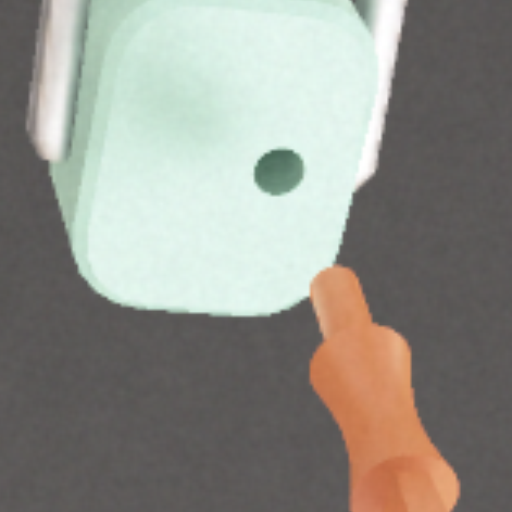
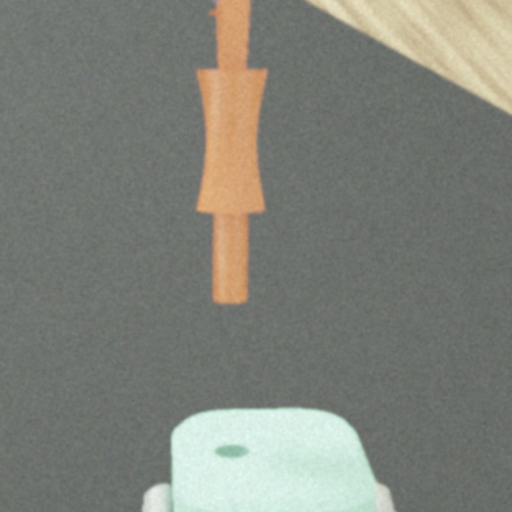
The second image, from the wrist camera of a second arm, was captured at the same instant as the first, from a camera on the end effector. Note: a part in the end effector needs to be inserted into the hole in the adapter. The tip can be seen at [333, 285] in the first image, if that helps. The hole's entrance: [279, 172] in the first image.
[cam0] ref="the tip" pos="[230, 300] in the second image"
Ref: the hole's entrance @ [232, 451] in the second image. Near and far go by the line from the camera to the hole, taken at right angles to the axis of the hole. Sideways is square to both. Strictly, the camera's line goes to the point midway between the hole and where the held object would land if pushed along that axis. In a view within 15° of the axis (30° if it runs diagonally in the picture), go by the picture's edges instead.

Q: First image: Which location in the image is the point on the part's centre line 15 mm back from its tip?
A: [371, 397]
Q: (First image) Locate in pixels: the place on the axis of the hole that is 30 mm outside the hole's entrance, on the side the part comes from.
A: [358, 347]
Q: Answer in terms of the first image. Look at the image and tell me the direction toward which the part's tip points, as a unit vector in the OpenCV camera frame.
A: [-0.17, -0.64, 0.75]
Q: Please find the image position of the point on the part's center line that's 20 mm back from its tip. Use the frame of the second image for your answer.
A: [231, 131]
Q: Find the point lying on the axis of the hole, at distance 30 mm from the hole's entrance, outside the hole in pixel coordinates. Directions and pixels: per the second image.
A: [232, 219]
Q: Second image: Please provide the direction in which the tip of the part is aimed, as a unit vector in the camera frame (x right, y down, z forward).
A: [0.00, 0.96, 0.28]
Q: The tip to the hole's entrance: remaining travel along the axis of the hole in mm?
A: 20 mm
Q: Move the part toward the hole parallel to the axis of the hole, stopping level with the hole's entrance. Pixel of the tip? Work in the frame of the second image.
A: [229, 450]
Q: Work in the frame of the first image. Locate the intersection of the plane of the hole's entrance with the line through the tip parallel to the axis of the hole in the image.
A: [282, 173]
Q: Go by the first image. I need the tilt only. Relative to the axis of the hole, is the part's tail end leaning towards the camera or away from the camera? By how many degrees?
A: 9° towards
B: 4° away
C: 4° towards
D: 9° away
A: B
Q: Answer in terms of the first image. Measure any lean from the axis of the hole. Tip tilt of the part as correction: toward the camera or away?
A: As correction, the tip should be tilted 4° away from the camera.
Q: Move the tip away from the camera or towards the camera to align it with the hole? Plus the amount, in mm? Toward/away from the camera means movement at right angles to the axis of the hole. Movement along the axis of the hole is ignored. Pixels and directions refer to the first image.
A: 0 mm
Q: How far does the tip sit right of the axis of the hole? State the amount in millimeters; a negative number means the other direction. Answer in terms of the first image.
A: 0
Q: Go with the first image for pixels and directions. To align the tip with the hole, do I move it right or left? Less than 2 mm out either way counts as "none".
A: none
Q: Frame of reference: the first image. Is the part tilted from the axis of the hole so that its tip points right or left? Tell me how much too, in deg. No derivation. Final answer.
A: 4° right
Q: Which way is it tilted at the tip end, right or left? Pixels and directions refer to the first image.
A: right
